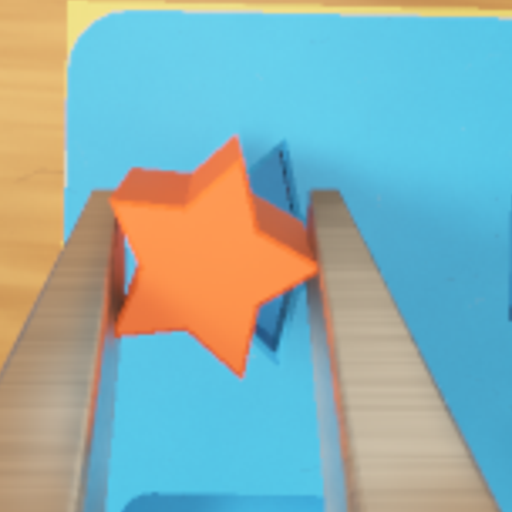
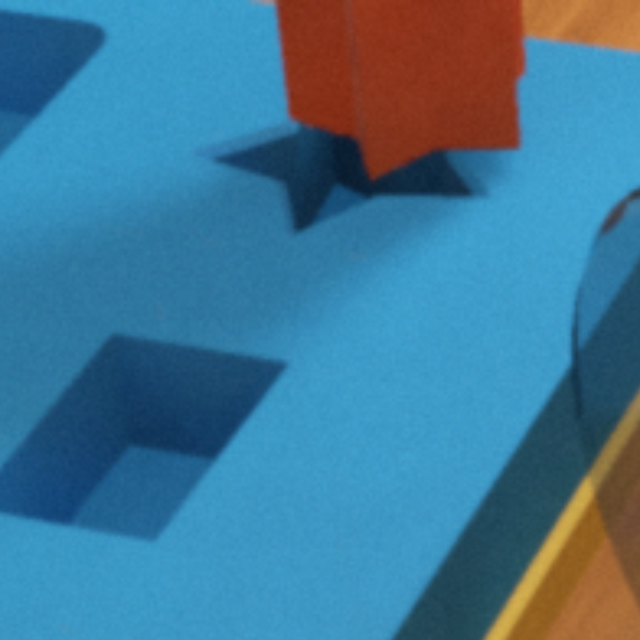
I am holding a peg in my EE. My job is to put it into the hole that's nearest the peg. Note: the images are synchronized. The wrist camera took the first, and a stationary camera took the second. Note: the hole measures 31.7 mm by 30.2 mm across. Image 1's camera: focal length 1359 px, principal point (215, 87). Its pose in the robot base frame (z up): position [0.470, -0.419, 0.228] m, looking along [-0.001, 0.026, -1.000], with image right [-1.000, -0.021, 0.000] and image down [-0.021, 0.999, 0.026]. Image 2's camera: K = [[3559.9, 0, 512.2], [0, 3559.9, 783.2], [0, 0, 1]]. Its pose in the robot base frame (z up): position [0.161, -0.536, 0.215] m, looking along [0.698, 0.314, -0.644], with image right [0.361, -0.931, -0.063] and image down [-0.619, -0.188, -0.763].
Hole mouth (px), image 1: (245, 252)
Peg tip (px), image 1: (207, 221)
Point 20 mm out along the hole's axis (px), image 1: (248, 273)
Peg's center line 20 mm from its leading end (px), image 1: (207, 239)
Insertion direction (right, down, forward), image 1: [0.00, -0.03, 1.00]
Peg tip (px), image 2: (419, 118)
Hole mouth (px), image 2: (358, 148)
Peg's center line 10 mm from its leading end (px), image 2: (411, 35)
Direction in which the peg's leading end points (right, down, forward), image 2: [0.06, 0.76, 0.64]
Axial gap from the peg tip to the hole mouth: 1 mm
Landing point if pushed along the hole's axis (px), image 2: (419, 127)
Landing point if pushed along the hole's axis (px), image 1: (207, 220)
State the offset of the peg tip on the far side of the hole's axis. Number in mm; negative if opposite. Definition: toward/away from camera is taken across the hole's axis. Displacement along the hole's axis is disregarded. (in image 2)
+3
